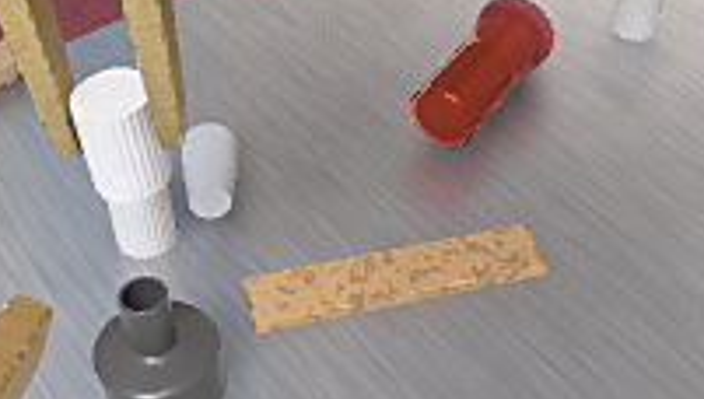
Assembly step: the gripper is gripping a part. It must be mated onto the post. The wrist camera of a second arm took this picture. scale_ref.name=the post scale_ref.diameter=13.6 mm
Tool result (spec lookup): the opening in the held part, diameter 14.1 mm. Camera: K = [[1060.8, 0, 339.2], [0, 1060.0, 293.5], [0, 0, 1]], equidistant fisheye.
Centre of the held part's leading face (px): (133, 174)
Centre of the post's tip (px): (142, 295)
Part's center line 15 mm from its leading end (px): (120, 129)
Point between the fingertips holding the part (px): (123, 139)
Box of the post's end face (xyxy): [116, 275, 168, 314]
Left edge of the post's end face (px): (117, 301)
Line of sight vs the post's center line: 43°
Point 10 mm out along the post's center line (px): (135, 268)
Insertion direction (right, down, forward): [0.03, 0.67, 0.75]
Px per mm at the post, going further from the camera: 2.8
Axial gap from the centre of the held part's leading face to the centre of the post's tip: 31 mm
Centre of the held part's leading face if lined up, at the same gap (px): (121, 208)
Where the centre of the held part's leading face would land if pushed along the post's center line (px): (152, 261)
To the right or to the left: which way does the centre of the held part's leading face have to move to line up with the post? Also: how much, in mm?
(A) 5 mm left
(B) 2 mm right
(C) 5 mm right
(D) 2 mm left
A
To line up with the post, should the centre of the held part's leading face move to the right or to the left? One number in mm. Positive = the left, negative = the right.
5
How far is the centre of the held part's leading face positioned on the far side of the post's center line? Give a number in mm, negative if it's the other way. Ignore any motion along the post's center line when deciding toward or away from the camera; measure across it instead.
11
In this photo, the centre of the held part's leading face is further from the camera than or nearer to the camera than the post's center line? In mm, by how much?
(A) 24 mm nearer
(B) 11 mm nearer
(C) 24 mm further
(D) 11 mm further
D
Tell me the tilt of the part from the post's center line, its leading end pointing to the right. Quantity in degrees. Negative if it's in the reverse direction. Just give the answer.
3
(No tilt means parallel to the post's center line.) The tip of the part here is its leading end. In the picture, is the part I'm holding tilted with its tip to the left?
No
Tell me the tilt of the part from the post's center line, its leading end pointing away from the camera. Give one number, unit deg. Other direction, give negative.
1
